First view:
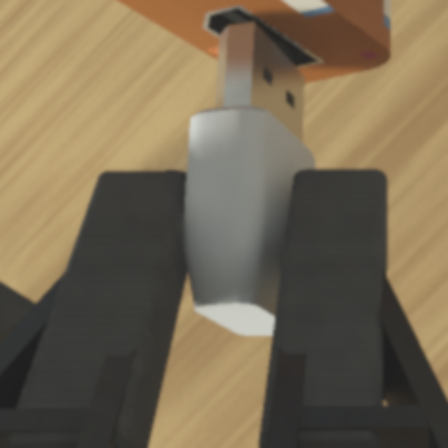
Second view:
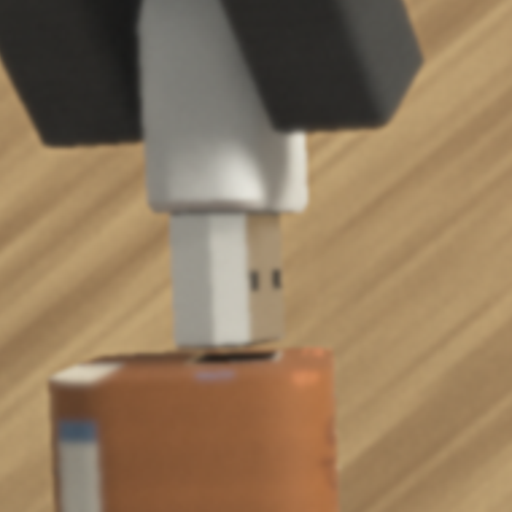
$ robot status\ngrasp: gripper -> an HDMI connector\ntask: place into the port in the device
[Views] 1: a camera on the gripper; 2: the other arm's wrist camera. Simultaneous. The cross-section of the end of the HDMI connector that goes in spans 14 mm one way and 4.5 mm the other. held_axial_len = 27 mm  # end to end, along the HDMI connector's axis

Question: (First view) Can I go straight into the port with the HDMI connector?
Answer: No. Turn the HDMI connector 12° anticlockwise, as seen from its tail end. Then push it straight in.
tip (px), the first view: (259,50)
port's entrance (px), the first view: (258,40)
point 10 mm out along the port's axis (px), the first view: (254,134)
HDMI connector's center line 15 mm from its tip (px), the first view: (252,194)
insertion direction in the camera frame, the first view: [-0.01, -0.91, 0.41]
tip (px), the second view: (236,343)
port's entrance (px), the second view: (236,357)
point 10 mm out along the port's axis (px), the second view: (230,211)
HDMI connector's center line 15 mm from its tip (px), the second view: (227,123)
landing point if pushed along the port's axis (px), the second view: (236,357)
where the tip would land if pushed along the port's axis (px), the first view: (260,41)
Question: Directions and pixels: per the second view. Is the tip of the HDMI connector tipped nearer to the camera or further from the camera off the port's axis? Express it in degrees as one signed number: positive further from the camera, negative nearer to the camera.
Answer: 0
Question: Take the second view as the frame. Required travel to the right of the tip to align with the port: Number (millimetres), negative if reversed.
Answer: 0
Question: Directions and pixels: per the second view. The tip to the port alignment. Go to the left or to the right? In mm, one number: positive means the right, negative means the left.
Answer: 0
